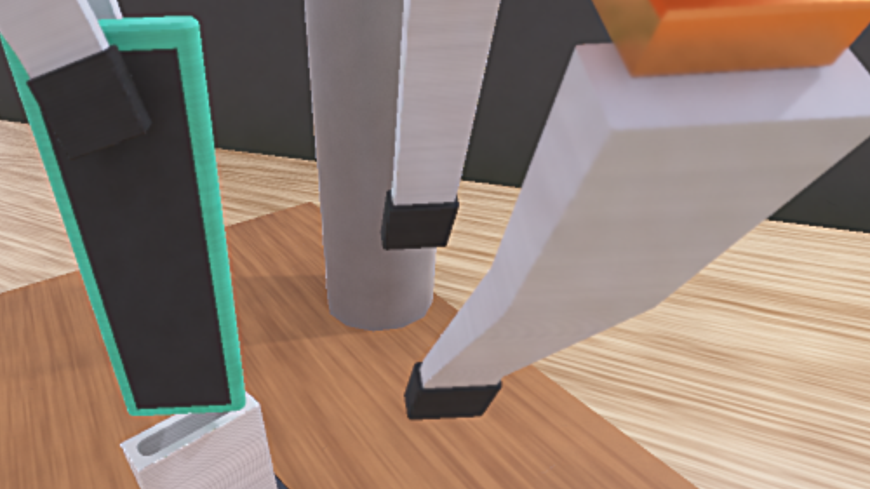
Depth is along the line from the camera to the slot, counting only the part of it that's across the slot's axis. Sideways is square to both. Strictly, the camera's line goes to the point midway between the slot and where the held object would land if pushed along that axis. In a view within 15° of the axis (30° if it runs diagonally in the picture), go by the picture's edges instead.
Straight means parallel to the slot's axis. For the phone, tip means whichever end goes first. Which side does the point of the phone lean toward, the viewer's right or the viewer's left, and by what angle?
The viewer's left, 4°

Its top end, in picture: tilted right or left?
right

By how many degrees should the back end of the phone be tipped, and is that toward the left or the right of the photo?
4°, toward the left.

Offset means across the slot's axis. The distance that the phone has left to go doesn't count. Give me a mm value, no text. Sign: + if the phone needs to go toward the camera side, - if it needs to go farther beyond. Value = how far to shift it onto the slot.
-1.8

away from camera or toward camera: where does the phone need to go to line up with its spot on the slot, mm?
away from camera, 1.8 mm

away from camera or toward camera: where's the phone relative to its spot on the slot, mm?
toward camera, 1.8 mm

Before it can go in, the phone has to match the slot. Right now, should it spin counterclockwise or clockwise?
counterclockwise

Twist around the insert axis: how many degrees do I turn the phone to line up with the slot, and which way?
33°, counterclockwise

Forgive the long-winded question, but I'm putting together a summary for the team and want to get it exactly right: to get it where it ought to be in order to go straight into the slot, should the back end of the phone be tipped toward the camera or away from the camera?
Away

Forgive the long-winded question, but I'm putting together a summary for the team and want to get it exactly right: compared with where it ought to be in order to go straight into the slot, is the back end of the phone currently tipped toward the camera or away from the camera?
Toward
